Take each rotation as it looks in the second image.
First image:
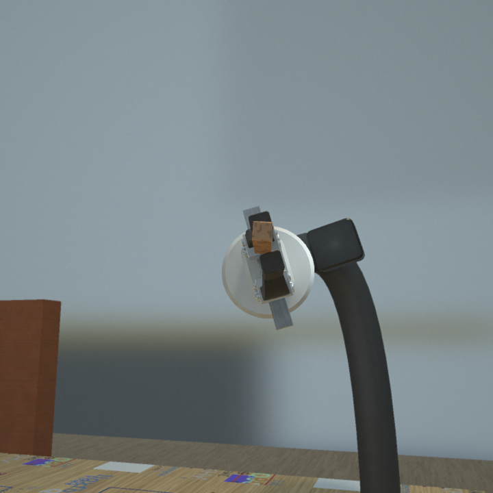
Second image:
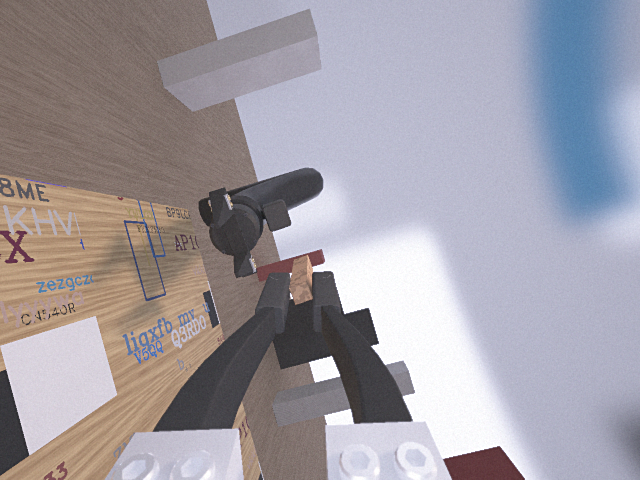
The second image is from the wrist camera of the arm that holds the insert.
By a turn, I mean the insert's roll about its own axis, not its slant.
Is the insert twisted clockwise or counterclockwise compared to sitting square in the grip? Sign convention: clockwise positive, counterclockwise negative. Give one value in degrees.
-19

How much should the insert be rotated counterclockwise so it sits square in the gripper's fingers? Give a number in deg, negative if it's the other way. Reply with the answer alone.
-19

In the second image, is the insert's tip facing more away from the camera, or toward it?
Away
